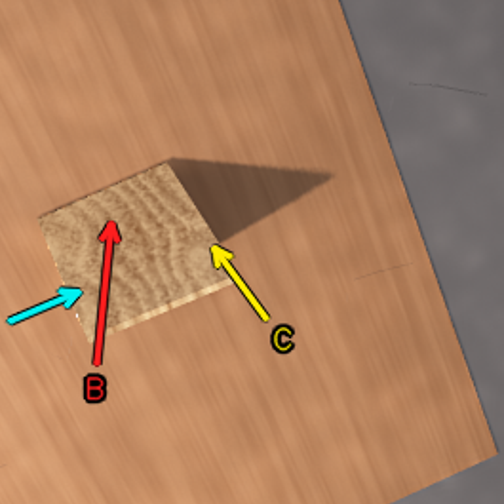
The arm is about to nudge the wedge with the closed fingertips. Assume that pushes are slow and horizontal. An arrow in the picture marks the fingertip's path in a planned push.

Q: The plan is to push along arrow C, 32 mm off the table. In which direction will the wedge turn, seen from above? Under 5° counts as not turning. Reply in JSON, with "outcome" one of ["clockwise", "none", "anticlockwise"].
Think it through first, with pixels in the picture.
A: The push goes from (266, 318) to (214, 248).
In the picture, it goes mostly up.
The center of mass is at (131, 258). Projected to the push's height, it's at (139, 264).
The push's line passes right of the center of mass.
Pushing up, right of the center of mass, turns it counterclockwise.
Answer: {"outcome": "anticlockwise"}
